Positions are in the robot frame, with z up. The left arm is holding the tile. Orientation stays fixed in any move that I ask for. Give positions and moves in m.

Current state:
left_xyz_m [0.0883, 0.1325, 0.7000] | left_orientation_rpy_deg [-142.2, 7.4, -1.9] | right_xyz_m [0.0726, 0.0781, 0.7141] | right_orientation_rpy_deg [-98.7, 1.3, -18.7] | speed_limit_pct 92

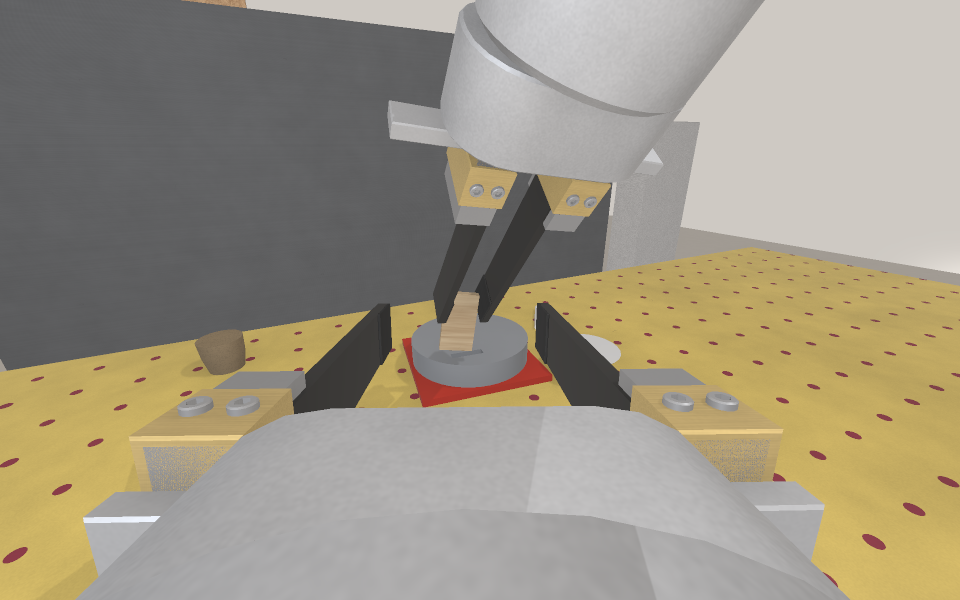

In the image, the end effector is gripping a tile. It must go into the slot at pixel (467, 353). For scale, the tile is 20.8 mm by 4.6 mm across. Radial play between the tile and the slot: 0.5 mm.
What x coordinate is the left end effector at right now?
0.0883
